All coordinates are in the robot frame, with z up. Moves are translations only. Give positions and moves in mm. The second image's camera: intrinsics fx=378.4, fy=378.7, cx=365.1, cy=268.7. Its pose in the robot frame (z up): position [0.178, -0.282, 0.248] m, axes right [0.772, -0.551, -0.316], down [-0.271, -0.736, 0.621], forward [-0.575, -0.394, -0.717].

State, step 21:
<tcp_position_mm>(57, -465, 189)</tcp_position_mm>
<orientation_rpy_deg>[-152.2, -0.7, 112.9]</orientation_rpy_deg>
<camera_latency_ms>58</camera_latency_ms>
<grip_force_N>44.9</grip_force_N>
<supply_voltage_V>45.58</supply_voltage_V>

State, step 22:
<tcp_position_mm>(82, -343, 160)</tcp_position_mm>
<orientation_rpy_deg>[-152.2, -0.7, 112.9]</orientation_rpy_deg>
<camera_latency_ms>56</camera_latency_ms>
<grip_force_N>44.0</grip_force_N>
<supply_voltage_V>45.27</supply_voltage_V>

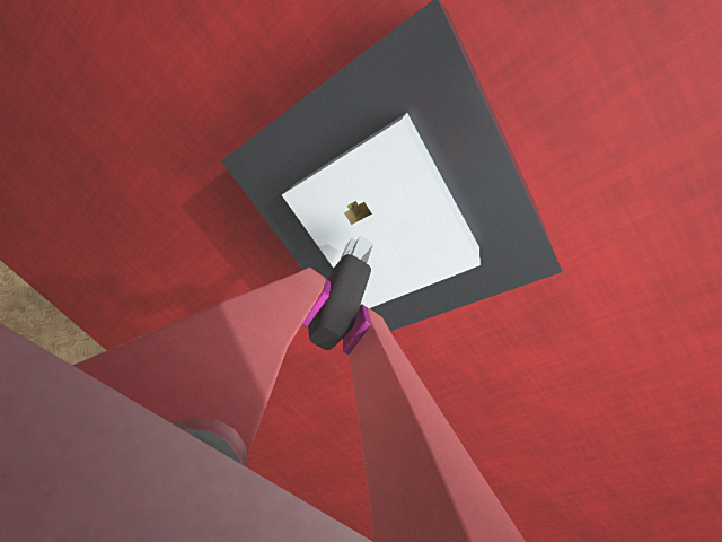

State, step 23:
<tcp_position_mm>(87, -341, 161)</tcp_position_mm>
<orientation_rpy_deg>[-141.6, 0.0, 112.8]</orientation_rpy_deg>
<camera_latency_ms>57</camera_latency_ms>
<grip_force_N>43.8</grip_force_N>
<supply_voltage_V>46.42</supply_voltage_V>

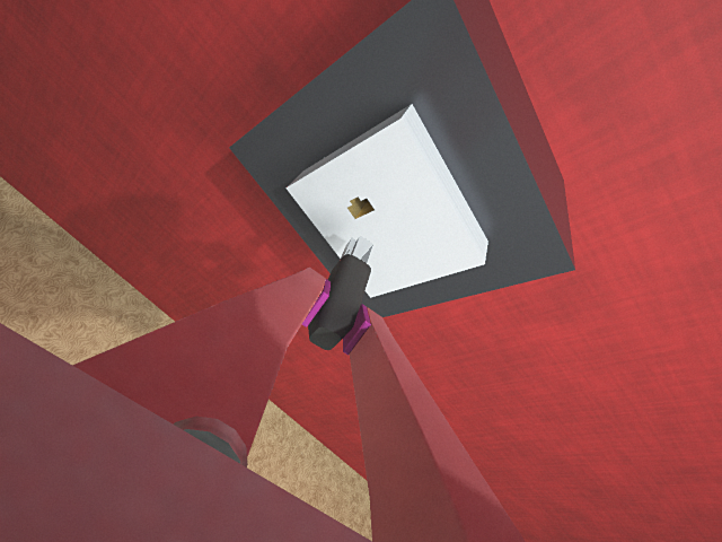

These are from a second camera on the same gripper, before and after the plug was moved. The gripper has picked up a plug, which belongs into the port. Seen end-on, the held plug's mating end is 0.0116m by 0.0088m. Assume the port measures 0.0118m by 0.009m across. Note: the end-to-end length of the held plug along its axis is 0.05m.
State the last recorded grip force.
43.8 N
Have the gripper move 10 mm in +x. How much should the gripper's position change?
(10, 0, 0)
